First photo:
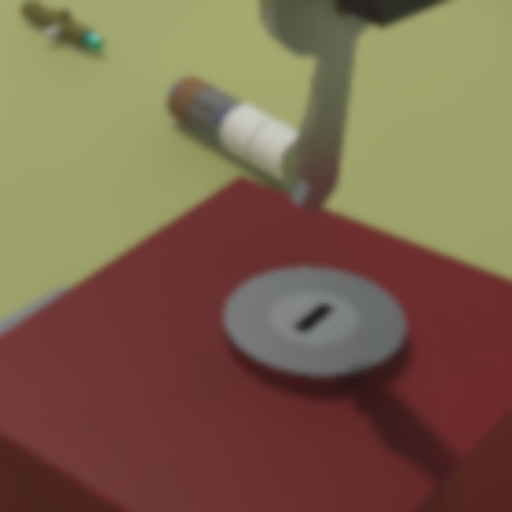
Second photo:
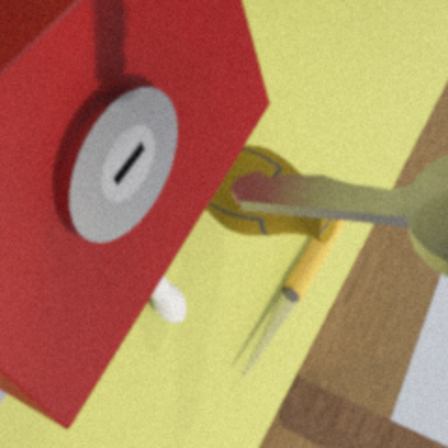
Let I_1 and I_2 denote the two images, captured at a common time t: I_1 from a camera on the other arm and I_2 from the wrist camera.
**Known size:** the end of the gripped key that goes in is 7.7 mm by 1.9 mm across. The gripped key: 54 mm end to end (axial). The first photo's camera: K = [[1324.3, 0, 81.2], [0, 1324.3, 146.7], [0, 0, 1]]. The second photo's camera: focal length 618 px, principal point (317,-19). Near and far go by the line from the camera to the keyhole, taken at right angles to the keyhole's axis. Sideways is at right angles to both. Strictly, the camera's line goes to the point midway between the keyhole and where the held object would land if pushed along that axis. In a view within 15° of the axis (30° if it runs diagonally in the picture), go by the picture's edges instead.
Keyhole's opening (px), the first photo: (314,317)
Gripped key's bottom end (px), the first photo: (311,208)
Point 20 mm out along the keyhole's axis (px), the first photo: (319,207)
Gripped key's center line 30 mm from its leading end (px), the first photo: (330,42)
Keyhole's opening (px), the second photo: (129,163)
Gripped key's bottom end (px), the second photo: (235,187)
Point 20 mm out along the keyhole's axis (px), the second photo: (223,196)
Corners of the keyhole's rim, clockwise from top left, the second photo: (141,140), (145,149), (117,186), (112,178)
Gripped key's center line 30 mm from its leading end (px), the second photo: (409,202)
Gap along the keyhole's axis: 21.0 mm
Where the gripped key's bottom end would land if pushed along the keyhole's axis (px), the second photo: (137,153)
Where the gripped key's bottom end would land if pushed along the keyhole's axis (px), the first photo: (305,324)

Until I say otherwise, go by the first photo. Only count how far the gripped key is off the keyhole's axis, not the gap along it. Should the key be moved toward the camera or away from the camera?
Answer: away from the camera

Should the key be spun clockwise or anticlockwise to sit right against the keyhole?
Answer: anticlockwise

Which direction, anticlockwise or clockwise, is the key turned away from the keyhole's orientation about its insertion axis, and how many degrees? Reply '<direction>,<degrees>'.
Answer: clockwise,14

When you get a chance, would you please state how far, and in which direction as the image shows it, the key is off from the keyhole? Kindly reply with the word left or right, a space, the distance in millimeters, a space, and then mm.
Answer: left 1.2 mm

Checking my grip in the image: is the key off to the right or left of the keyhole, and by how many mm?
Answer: Left, 1.2 mm

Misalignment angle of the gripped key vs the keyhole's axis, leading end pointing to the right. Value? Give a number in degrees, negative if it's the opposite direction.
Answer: -3

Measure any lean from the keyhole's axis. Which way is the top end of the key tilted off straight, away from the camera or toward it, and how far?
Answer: Toward the camera, 12 degrees
